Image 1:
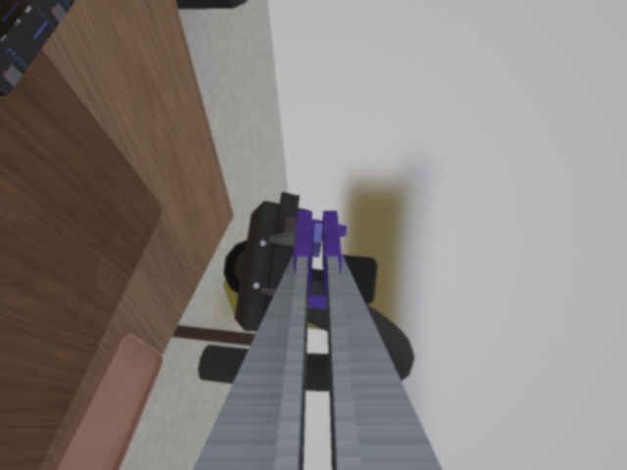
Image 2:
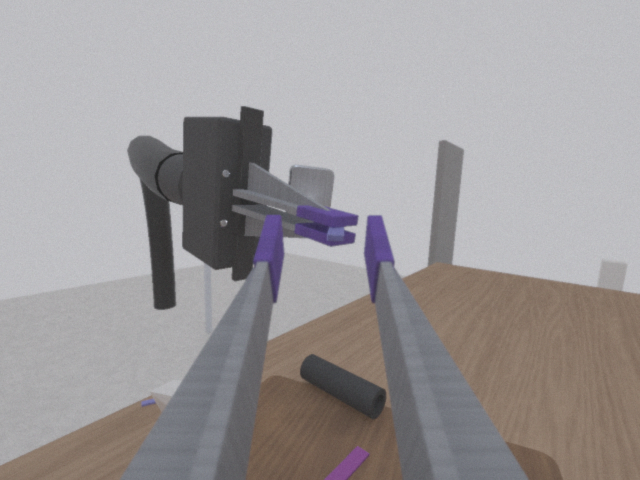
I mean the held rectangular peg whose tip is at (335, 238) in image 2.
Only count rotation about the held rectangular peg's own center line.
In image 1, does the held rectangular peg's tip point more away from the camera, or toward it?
Away

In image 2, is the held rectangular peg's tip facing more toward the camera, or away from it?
Toward

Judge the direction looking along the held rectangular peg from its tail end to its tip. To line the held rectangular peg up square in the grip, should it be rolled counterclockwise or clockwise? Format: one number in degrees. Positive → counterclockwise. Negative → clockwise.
6
